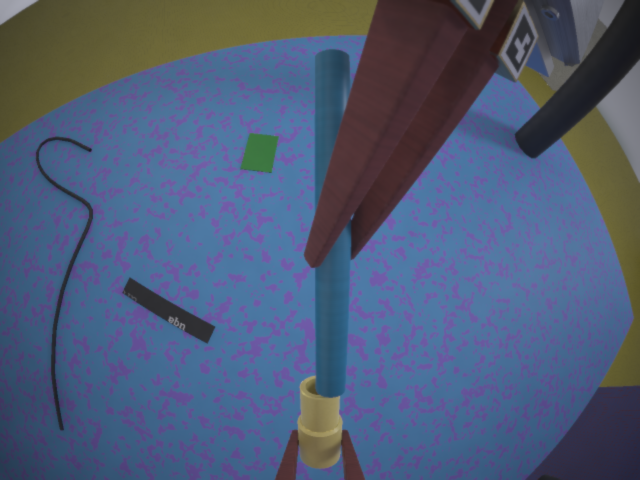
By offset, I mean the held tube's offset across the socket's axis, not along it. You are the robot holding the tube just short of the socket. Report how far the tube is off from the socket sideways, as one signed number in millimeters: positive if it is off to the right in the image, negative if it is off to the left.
+3.8 mm
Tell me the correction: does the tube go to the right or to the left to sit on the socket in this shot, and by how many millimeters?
To the left, 3.8 millimeters
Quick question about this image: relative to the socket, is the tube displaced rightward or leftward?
It's displaced rightward.
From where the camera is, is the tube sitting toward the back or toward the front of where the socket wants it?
front
